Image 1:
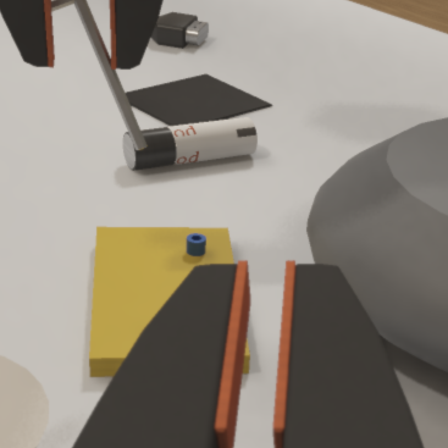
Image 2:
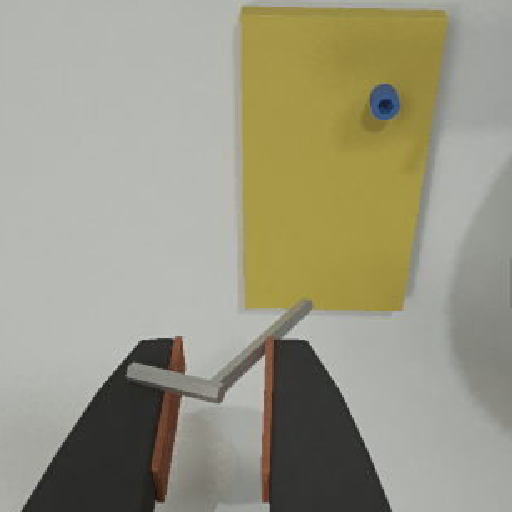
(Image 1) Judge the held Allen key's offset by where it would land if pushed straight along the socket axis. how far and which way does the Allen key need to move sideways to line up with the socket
15.5 mm right
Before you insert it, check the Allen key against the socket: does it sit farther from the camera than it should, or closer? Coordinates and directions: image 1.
Closer
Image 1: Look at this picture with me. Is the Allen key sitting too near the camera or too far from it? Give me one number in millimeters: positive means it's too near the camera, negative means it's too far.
+23.9 mm
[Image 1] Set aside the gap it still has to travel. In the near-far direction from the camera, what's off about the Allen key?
It's too near the camera.
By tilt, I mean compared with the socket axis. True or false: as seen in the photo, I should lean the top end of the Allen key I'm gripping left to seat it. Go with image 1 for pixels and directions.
False
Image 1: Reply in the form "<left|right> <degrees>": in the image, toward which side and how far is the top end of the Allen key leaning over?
left 23
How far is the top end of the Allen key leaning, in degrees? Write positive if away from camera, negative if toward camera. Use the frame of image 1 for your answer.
+14°
